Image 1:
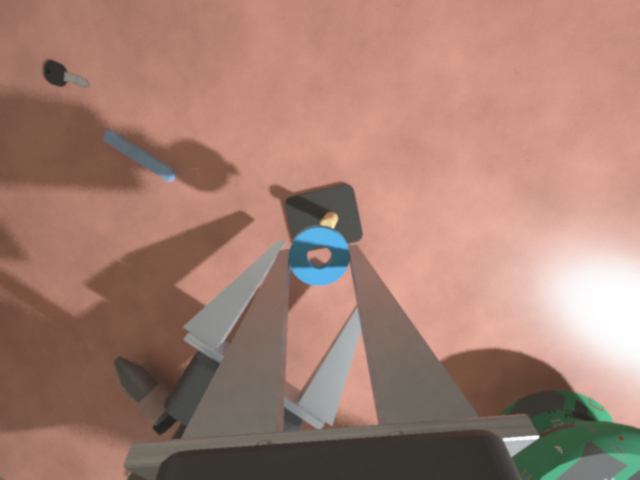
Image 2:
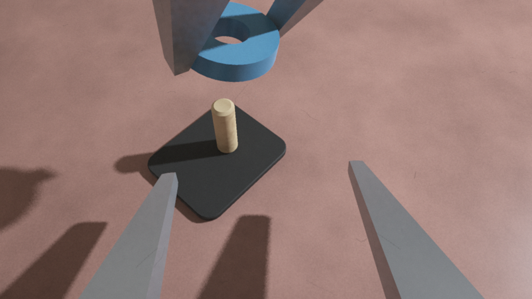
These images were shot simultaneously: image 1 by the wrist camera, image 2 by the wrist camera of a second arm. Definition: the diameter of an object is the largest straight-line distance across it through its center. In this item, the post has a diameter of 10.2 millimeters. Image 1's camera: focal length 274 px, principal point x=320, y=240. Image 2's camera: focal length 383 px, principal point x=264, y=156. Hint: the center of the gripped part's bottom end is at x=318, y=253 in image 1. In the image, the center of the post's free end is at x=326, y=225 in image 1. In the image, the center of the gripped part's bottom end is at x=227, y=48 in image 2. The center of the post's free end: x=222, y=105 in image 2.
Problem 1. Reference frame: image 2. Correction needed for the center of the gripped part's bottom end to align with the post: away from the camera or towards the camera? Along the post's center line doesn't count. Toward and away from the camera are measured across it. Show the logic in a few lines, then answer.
Image 2: leading end at x=227, y=48, post at x=222, y=105
Image 1: leading end at x=318, y=253, post at x=326, y=225
Let g be the gap along the axis, d the offset away from image 2's camera, and s the offset to the right in image 2
s ≈ 4.2 mm
In image 2 it looks 18.7 mm out along the axis: 0.66 g + 0.75 d - 0.01 s = 18.7
In image 1 it looks 15.9 mm out along the axis: 0.22 g - 0.97 d - 0.09 s = 15.9
Solving: g = 37.7 mm, d = -8.2 mm
Answer: Away

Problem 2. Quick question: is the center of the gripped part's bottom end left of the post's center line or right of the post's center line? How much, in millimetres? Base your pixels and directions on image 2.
Right, 4.2 mm
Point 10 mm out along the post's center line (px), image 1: x=325, y=227
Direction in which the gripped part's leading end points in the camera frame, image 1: [-0.02, -0.27, 0.96]
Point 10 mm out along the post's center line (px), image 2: x=220, y=89
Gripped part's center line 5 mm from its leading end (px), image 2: x=228, y=36
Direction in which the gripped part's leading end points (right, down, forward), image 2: [-0.17, 0.59, 0.79]
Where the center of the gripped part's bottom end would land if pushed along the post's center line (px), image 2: x=234, y=119
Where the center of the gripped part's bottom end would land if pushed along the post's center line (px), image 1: x=326, y=238
